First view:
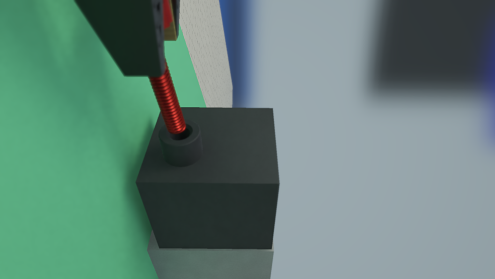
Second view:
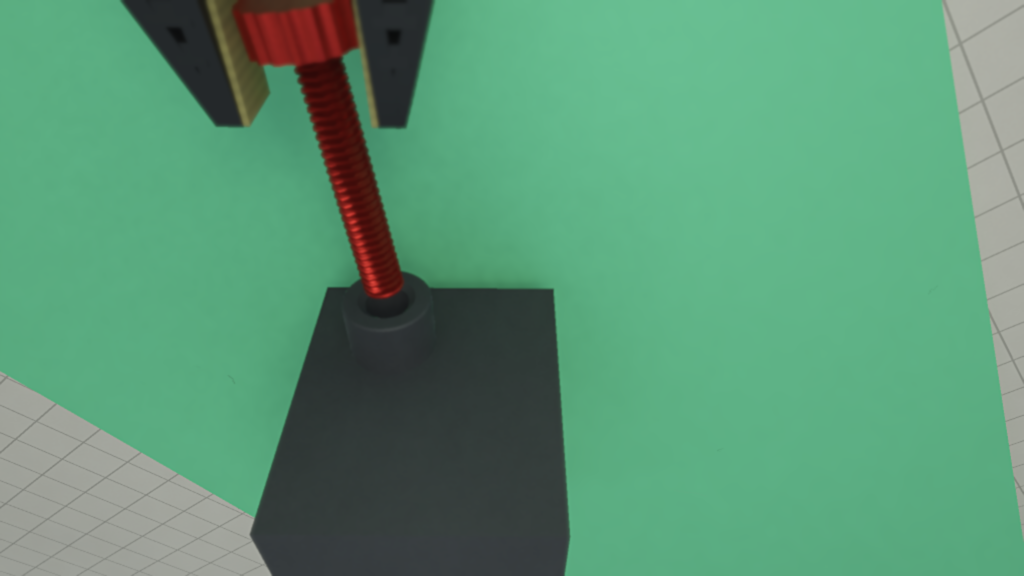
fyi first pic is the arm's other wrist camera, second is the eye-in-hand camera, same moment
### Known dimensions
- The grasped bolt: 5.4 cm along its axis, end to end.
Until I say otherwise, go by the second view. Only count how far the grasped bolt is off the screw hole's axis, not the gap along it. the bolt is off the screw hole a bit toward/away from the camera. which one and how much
away, 0.8 mm

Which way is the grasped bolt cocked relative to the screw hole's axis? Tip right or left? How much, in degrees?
right, 6°

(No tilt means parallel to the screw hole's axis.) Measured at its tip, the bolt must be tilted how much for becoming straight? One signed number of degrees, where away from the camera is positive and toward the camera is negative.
+5°

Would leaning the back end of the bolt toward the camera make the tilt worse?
No
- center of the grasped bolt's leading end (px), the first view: (176, 127)
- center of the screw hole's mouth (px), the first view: (179, 131)
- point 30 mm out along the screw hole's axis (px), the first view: (168, 68)
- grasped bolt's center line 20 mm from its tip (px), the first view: (164, 91)
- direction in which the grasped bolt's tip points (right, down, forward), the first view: [0.06, 0.65, 0.75]
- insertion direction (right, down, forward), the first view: [-0.01, 0.74, 0.67]
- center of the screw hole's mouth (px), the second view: (386, 298)
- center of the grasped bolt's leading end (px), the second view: (384, 287)
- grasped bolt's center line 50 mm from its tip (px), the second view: (307, 24)
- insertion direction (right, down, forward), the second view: [-0.01, 0.74, 0.67]
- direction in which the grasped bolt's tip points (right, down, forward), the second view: [0.11, 0.78, 0.62]
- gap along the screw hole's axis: 0.22 cm
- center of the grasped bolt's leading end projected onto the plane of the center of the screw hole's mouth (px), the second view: (386, 295)
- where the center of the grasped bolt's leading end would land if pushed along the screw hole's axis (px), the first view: (177, 131)
